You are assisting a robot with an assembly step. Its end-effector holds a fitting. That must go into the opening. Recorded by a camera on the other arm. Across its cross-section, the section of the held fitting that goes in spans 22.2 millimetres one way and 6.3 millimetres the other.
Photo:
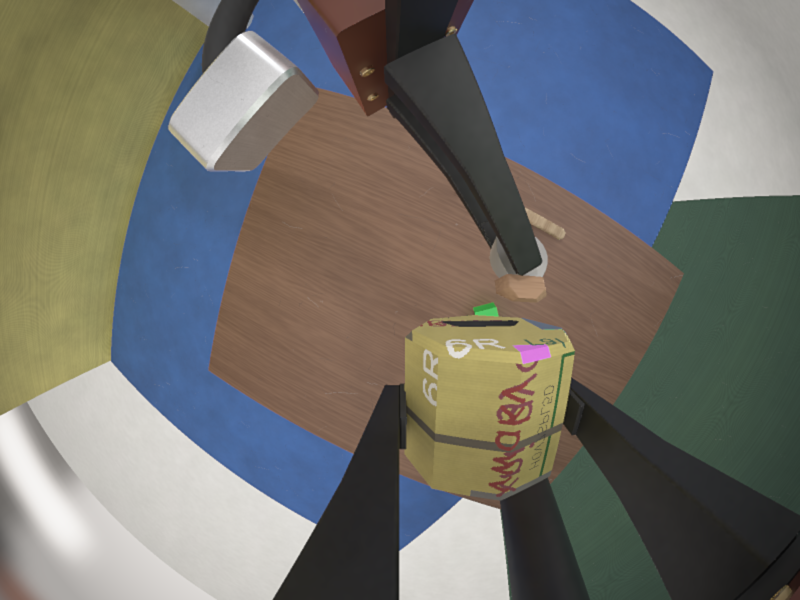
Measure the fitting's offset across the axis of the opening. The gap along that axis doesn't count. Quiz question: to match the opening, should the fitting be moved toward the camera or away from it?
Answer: Toward it
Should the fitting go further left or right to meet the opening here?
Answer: left
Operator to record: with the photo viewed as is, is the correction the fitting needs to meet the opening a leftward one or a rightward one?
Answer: Leftward
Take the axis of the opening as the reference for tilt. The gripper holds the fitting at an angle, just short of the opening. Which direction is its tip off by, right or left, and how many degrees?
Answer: Right, 9 degrees
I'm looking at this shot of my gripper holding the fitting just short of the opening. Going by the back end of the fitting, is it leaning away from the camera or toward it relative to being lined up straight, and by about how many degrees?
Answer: Away from the camera, 34°
